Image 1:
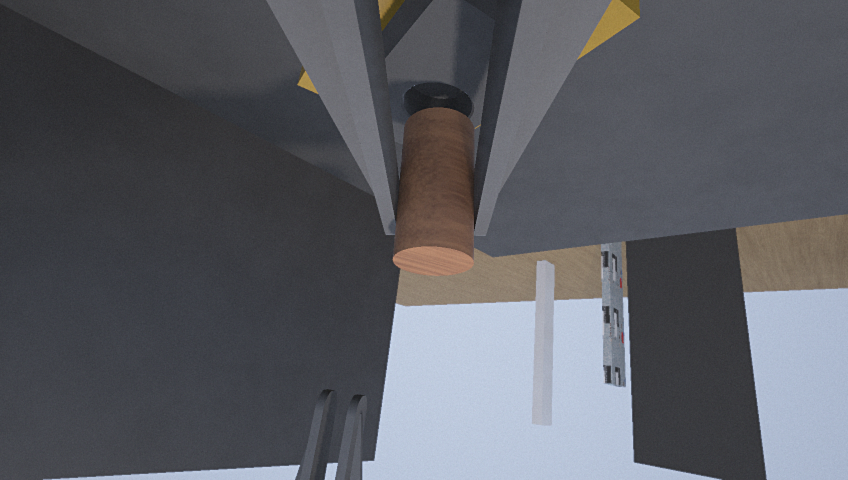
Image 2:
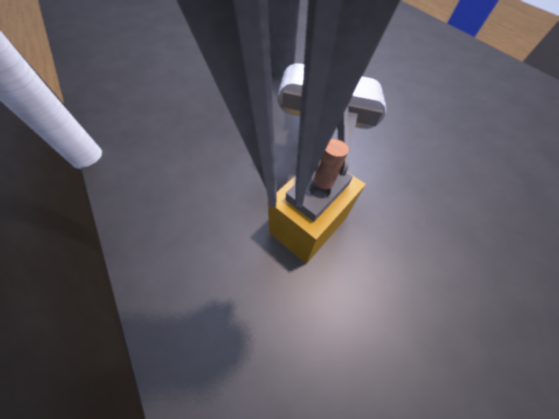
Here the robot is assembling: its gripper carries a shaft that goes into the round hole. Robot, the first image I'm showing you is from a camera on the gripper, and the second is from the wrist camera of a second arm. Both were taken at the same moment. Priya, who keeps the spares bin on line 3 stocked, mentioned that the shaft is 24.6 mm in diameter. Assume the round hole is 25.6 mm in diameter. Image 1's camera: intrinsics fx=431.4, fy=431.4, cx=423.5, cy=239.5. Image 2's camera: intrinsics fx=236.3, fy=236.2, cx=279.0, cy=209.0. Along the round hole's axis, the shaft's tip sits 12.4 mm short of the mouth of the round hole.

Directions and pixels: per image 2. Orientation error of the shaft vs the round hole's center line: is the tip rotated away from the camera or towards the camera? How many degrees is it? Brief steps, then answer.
If it were straight, the shaft would be seen about 39° from end-on
It's seen about 44° from end-on
Its rear end leans 44 - 39 = 5° away from the camera, so its tip points towards the camera
Answer: towards, 5 degrees

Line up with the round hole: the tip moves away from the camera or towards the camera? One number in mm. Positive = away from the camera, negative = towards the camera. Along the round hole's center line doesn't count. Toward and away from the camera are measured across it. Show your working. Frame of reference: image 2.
Image 2: tip at (323, 180), round hole at (320, 188)
Image 1: tip at (439, 131), round hole at (437, 107)
Let g be the gap along the axis, d the offset away from image 2's camera, and s the offset to the right in image 2
s ≈ 1.3 mm
In image 2 it looks 10.3 mm out along the axis: 0.59 g + 0.8 d = 10.3
In image 1 it looks 8.0 mm out along the axis: 0.81 g - 0.58 d + 0.06 s = 8.0
Solving: g = 12.4 mm, d = 3.7 mm
Answer: -3.7

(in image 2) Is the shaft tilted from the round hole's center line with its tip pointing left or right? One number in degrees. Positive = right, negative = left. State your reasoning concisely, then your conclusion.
Tip at (323, 180)
30 mm back along its center line: (331, 161)
If it were straight, that would be at (329, 163)
The difference has a component of 1.4 px right
At about 0.97 px/mm, that's 1.4 / 0.97 = 1.4 mm
Its rear end leans asin(1.4 / 30) = 3° that way, so its tip points left
Answer: -3
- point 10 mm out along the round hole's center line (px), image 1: (434, 130)
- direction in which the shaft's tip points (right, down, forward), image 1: [0.05, -0.91, 0.40]
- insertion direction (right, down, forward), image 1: [0.11, -0.94, 0.32]
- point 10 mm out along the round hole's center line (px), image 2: (321, 183)
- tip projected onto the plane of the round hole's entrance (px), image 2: (321, 186)
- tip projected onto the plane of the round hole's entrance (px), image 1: (442, 101)
